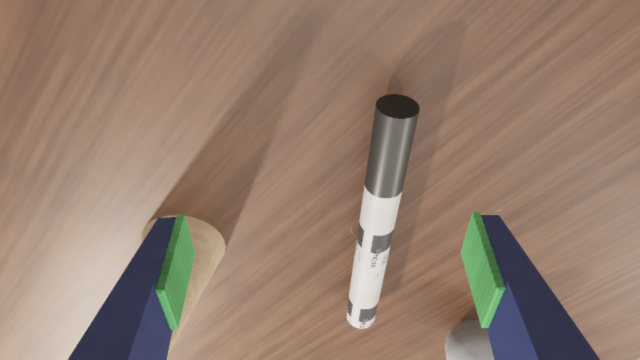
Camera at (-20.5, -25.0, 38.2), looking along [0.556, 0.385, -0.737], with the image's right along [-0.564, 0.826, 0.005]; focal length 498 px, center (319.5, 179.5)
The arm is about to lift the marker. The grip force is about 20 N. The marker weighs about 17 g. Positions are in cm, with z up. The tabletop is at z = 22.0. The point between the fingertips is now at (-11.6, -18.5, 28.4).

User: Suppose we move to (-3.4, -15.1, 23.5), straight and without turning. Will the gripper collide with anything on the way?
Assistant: Yes.

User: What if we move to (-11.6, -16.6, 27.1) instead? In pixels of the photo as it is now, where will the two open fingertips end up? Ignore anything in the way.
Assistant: (253, 225) and (499, 223)

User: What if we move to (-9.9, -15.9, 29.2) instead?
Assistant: (240, 310) and (492, 309)

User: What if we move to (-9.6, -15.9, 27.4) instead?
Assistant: (242, 269) and (471, 267)
